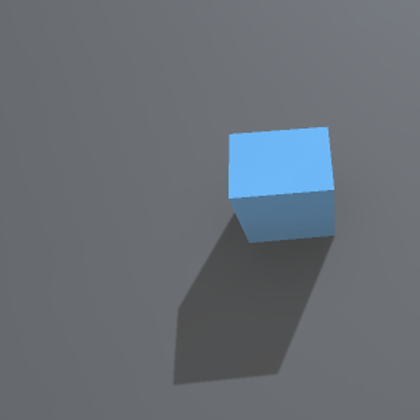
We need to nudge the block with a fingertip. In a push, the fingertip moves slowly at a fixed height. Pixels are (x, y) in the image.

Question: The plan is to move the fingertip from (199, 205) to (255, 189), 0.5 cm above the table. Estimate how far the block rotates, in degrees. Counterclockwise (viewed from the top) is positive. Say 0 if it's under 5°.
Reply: -14
